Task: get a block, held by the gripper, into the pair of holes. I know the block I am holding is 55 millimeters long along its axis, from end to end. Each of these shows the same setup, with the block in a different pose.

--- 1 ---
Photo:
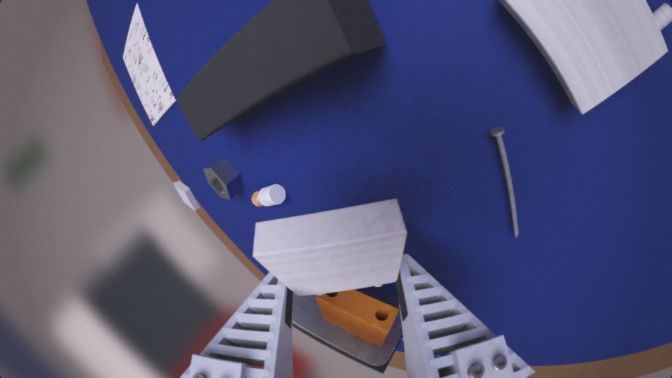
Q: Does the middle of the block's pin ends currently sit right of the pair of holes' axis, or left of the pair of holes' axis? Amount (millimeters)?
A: 3.0 mm left
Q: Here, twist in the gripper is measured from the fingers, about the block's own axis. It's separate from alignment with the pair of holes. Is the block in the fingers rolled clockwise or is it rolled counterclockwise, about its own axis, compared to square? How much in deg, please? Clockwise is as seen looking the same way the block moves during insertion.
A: 3.2 deg counterclockwise
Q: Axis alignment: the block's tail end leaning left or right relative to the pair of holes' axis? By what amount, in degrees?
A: 4.9 deg left
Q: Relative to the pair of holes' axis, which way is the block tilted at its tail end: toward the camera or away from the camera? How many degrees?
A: 9.1 deg toward
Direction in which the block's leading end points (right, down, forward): [0.16, 0.63, 0.76]

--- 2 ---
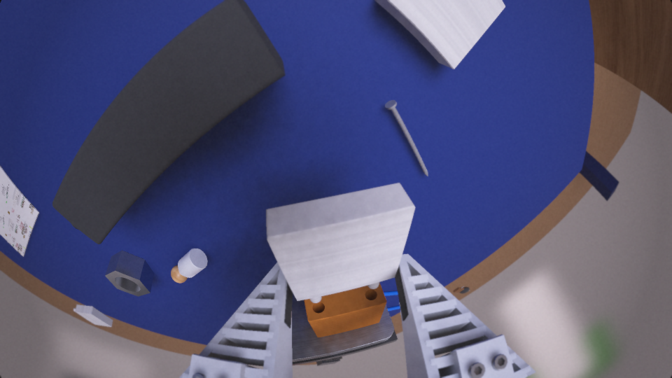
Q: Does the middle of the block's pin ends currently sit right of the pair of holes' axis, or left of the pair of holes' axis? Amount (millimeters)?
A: 0.1 mm right
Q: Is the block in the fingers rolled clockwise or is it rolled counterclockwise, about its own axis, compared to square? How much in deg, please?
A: 11.1 deg counterclockwise
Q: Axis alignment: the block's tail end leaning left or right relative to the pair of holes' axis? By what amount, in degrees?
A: 0.1 deg left
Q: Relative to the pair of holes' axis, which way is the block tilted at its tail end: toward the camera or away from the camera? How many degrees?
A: 0.0 deg
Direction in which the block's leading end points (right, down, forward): [0.05, 0.74, 0.67]

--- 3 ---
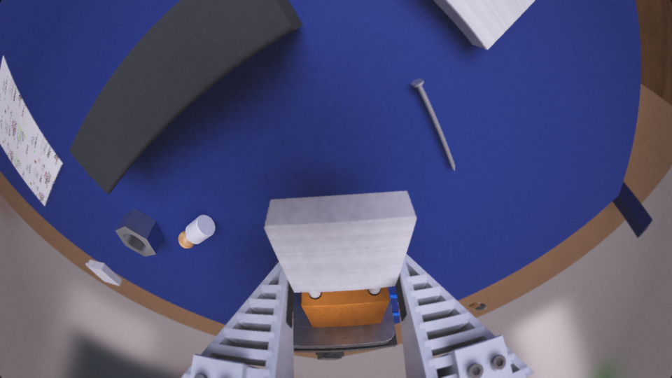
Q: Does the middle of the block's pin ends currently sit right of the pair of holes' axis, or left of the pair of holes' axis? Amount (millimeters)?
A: 0.0 mm
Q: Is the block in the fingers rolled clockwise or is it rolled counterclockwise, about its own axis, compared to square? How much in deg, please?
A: 0.0 deg
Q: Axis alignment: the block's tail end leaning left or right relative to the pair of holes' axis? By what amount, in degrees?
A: 0.0 deg
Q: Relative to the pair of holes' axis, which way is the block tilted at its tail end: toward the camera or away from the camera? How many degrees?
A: 0.0 deg
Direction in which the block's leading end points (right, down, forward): [0.05, 0.74, 0.67]

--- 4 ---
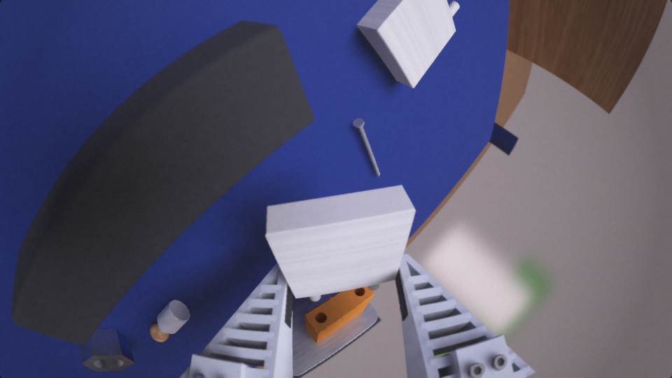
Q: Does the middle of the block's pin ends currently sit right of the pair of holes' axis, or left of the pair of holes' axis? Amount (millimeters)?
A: 0.6 mm left
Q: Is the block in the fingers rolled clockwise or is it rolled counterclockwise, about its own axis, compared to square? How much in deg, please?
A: 7.7 deg counterclockwise
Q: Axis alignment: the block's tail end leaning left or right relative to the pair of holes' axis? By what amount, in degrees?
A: 8.9 deg left
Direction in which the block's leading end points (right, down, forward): [0.05, 0.74, 0.67]

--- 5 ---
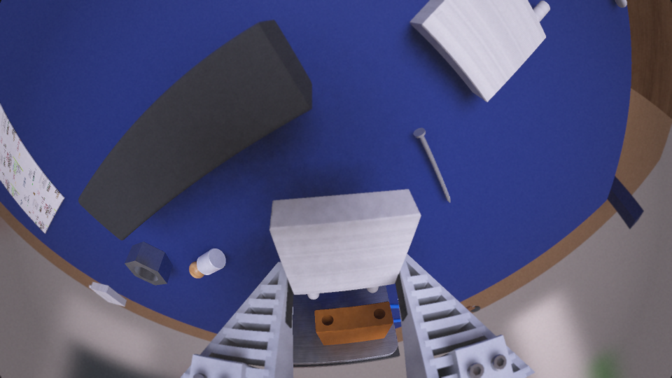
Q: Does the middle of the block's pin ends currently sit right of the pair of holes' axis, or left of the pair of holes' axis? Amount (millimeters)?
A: 4.7 mm left
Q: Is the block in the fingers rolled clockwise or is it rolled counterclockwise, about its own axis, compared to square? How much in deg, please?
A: 4.0 deg counterclockwise
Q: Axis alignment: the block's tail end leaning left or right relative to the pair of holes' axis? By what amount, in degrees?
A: 2.3 deg right
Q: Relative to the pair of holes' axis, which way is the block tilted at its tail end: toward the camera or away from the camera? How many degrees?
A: 0.2 deg away
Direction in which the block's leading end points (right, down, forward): [0.01, 0.75, 0.67]
